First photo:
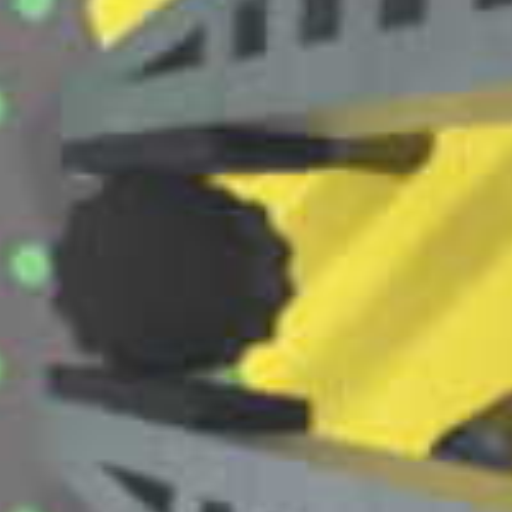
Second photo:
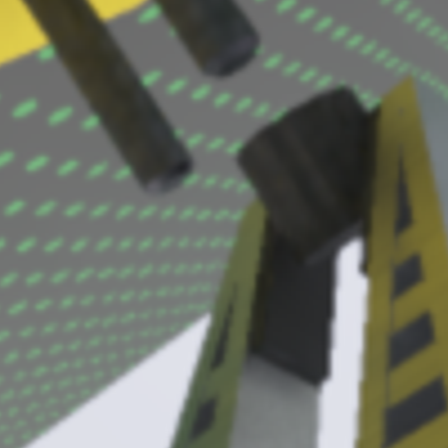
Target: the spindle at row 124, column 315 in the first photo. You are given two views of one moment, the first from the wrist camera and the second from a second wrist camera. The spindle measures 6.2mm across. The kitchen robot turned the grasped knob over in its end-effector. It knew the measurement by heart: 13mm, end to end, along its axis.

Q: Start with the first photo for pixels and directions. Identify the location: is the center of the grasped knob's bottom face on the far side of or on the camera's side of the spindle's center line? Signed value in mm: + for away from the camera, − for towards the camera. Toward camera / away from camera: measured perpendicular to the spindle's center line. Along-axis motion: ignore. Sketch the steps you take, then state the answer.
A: The first photo: leading end at [204, 277], spindle at [315, 124]
The second photo: leading end at [293, 123], spindle at [174, 184]
Let g be the gap along the axis, d the offset away from the first photo's camera, and s the offset downward in the first photo
s ≈ 12.0 mm
In the first photo it looks 5.3 mm out along the axis: 0.25 g + 0.95 d - 0.18 s = 5.3
In the second photo it looks 1.4 mm out along the axis: 0.97 g + 0.18 d - 0.16 s = 1.4
Solving: g = 2.1 mm, d = 7.3 mm
So: 7.3
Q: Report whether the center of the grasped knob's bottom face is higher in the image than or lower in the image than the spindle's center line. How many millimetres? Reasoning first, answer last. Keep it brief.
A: Leading end at [204, 277], spindle at [315, 124]
Gap along the axis ≈ 2.0 mm
Pushed straight on, it lands at [212, 276]
Its miss has a component of 156.7 px down in the image
Scale that way ≈ 13.08 px/mm
Offset = 156.7 / 13.08 = 12.0 mm
So: Lower, 12.0 mm
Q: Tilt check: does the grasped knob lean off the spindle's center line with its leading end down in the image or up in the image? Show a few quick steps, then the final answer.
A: Leading end at [204, 277]
10 mm back along its center line: [160, 274]
If it were straight, that would be at [160, 281]
The difference has a component of 7.0 px up in the image
At about 14.02 px/mm, that's 7.0 / 14.02 = 0.5 mm
Its back end leans asin(0.5 / 10) = 3° that way, so its leading end points down in the image
So: Down
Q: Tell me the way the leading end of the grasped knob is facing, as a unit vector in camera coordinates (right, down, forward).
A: [0.46, 0.03, 0.89]
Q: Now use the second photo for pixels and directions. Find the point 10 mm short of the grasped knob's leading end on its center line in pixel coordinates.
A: [342, 202]
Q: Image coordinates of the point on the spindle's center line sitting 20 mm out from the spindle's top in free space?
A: [276, 342]
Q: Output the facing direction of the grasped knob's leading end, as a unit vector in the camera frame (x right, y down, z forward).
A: [-0.53, -0.83, 0.18]
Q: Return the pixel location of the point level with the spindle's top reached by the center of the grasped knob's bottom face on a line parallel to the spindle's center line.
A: [283, 108]
